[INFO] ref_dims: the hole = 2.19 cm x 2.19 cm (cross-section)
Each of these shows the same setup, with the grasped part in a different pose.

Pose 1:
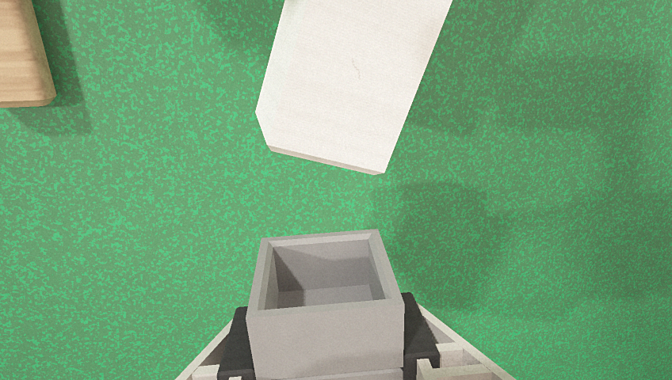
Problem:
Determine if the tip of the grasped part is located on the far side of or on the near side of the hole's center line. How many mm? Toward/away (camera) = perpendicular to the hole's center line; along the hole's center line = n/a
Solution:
Far side, 5.4 mm

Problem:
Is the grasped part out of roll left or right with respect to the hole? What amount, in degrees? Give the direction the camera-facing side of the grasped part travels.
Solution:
Right, 11 degrees

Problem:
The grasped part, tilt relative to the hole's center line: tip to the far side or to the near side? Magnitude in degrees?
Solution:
Near side, 2 degrees

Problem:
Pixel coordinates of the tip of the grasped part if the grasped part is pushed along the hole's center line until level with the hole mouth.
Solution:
(321, 252)

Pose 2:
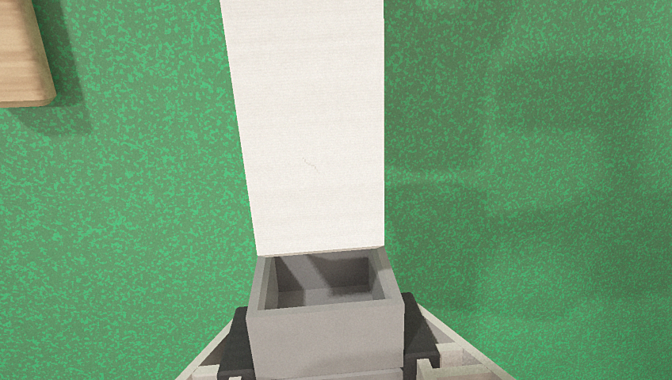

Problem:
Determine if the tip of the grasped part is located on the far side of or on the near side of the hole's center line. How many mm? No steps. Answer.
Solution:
0.0 mm

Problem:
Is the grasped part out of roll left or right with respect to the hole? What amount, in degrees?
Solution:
0 degrees

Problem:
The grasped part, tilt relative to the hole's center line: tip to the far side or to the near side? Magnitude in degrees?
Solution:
0 degrees

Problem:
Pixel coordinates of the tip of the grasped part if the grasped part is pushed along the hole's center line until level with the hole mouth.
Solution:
(322, 266)

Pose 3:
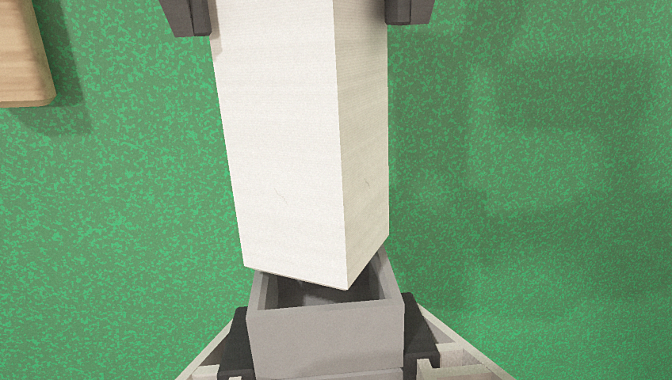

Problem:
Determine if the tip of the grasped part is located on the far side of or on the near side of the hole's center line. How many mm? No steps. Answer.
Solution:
Far side, 0.2 mm

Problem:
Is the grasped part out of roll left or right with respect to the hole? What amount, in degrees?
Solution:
Left, 30 degrees

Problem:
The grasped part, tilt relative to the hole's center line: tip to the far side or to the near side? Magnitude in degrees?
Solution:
Near side, 3 degrees

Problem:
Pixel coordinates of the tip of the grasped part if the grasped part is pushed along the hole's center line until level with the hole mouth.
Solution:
(321, 265)

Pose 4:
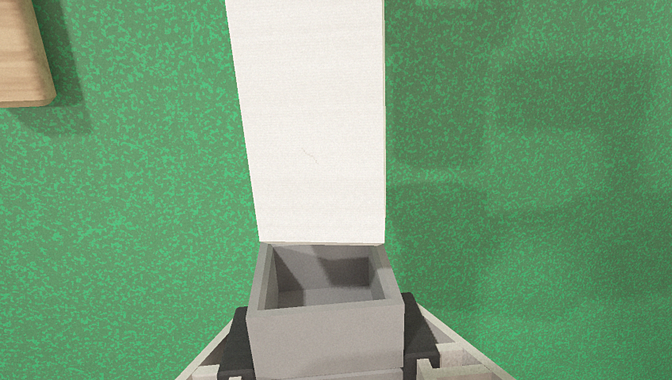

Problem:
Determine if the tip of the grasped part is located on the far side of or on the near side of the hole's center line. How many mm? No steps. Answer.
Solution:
Far side, 0.6 mm

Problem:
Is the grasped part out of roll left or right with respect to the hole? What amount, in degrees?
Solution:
Left, 11 degrees

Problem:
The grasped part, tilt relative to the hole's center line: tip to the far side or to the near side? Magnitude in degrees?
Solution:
Near side, 1 degree

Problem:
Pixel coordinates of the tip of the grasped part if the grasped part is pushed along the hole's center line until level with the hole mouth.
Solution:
(332, 263)

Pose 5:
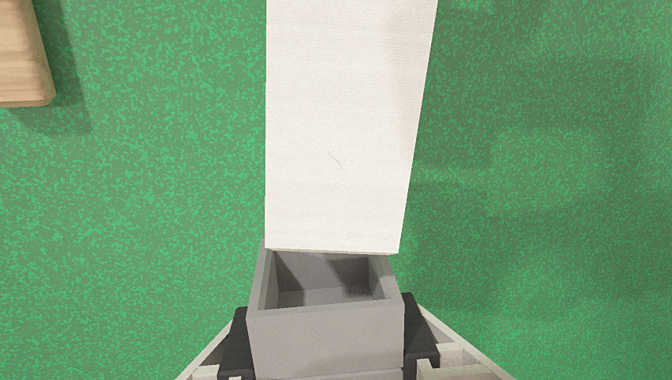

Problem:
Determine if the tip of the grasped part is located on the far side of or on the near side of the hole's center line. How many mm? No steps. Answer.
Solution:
Near side, 2.9 mm

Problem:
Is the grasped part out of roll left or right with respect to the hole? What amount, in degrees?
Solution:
Left, 2 degrees

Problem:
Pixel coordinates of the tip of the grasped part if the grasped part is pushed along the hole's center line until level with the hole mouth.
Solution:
(332, 273)

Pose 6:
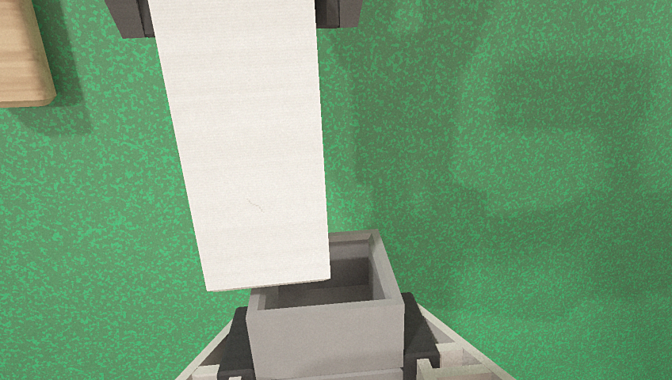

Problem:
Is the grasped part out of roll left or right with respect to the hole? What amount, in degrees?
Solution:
Right, 2 degrees

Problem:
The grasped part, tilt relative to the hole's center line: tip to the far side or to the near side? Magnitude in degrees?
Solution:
0 degrees

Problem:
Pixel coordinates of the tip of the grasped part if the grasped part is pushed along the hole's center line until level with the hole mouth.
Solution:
(273, 269)

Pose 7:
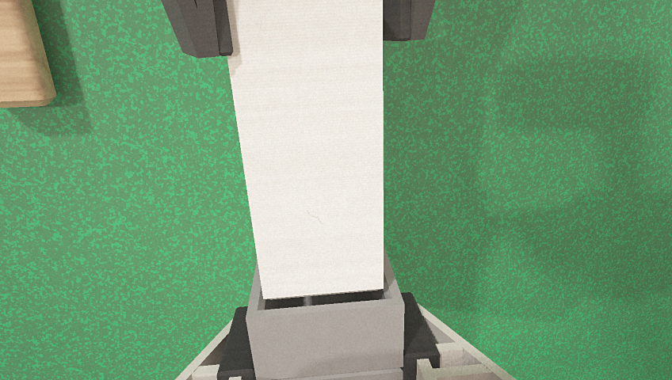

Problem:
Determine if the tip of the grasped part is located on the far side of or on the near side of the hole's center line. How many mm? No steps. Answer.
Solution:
Far side, 0.1 mm

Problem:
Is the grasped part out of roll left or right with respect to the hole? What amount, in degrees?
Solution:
0 degrees

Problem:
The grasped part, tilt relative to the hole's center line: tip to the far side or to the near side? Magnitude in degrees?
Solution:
0 degrees

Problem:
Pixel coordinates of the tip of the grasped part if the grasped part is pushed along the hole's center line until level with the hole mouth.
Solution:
(322, 266)

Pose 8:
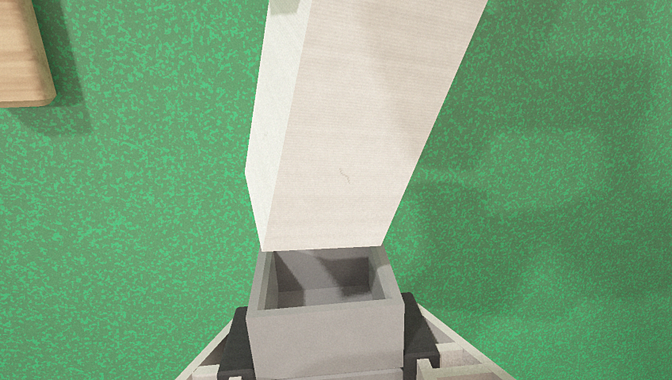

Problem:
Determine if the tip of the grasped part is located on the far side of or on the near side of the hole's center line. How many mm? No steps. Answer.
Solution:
Near side, 0.2 mm

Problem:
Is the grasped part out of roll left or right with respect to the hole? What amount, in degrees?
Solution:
Right, 15 degrees

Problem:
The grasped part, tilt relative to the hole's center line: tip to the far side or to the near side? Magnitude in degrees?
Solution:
Far side, 14 degrees

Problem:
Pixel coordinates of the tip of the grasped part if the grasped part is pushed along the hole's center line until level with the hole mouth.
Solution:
(312, 267)
